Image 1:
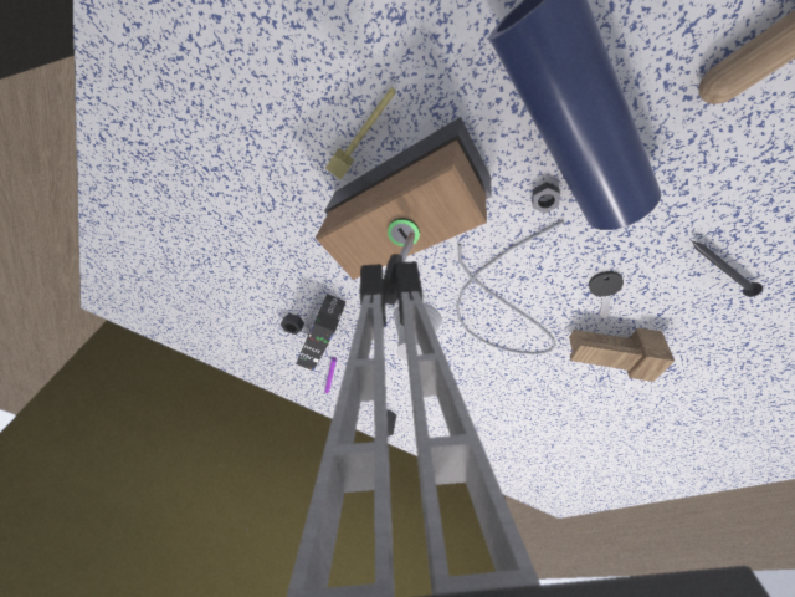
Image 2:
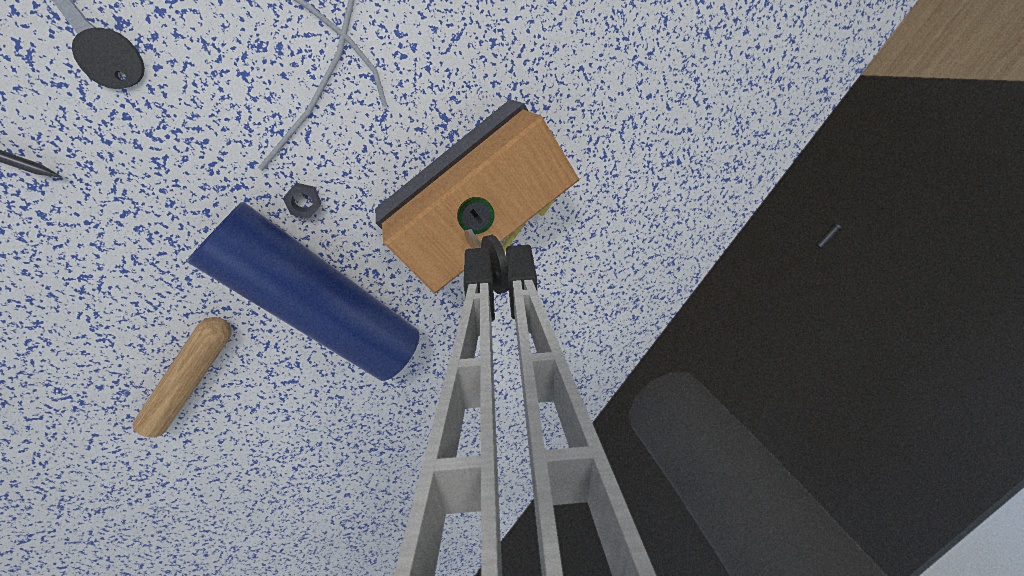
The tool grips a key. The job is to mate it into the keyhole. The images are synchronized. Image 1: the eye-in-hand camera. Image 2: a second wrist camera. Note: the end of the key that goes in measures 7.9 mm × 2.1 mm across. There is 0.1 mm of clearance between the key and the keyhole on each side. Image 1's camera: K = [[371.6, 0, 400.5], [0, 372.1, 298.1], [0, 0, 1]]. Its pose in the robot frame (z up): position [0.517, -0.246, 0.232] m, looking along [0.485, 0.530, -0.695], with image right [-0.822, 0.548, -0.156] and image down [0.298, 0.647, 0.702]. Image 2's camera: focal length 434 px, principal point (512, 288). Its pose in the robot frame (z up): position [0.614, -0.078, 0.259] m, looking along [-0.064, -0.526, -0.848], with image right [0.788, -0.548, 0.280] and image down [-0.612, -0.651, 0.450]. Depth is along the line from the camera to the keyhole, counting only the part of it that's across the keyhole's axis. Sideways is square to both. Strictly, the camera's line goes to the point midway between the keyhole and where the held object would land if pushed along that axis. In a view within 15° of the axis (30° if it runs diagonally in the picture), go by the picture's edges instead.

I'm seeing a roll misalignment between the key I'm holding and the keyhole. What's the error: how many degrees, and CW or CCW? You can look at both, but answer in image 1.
31° CW
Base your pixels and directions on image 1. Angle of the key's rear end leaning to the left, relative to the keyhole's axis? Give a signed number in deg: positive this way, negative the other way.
7
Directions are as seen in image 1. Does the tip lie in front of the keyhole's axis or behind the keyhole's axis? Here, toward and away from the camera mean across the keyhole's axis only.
In front
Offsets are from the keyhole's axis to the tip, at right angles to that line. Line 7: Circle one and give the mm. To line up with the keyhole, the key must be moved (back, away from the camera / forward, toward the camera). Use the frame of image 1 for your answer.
Back, away from the camera, 6.0 mm
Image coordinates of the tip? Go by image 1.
(413, 235)
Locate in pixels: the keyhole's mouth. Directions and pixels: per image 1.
(403, 233)
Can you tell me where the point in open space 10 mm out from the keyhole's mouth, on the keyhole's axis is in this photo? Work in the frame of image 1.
(400, 244)
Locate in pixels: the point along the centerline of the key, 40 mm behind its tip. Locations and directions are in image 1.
(392, 282)
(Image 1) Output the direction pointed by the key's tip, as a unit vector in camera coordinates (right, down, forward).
[0.27, -0.67, 0.69]
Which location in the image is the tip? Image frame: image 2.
(466, 232)
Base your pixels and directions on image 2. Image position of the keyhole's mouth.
(476, 216)
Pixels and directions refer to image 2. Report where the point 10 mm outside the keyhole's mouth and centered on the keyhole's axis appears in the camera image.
(480, 223)
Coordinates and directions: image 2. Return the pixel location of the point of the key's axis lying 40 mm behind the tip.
(496, 266)
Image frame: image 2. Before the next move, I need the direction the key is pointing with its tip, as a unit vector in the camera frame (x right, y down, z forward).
[-0.39, -0.45, 0.81]
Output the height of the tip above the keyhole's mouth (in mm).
7.1 mm
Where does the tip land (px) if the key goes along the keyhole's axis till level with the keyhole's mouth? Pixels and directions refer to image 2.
(463, 227)
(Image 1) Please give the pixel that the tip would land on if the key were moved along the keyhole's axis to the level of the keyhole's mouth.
(414, 227)
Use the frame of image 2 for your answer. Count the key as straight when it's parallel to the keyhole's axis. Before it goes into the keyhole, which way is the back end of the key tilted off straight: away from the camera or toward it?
The back end is tilted 4° away from the camera.
